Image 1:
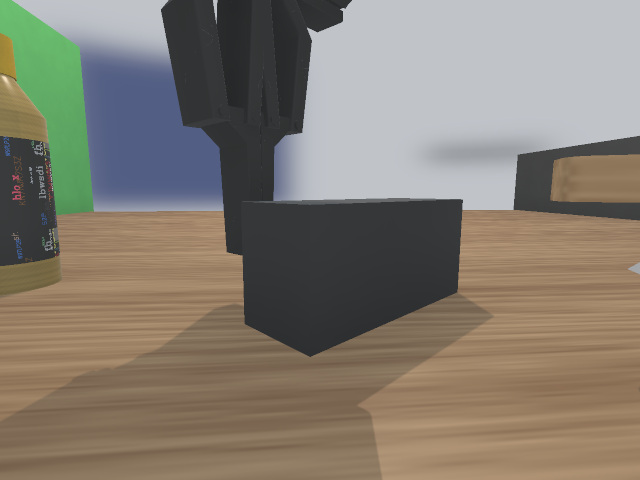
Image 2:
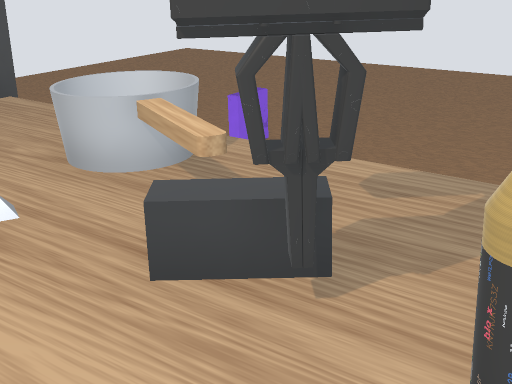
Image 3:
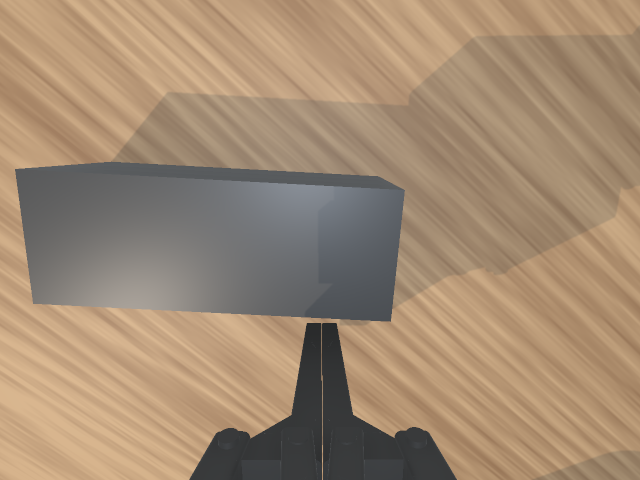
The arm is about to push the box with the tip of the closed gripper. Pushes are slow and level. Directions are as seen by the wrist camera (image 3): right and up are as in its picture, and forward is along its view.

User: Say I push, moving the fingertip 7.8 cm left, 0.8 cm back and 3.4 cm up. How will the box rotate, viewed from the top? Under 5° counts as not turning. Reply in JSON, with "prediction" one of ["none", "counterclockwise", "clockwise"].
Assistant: {"prediction": "clockwise"}
